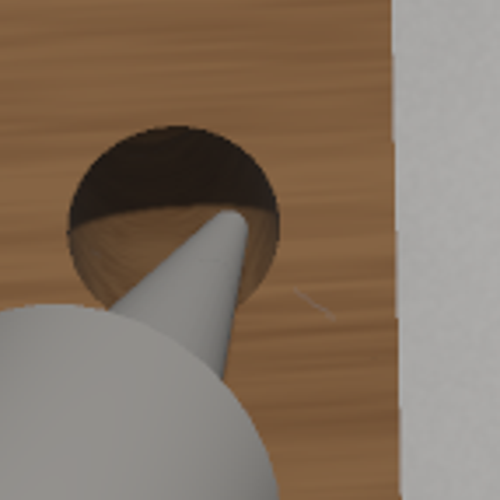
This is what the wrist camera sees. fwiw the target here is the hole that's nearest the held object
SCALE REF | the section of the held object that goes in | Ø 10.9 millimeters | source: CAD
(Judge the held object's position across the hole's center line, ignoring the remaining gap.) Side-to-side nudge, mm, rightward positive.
-3 mm
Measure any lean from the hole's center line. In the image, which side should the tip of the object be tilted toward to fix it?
Left
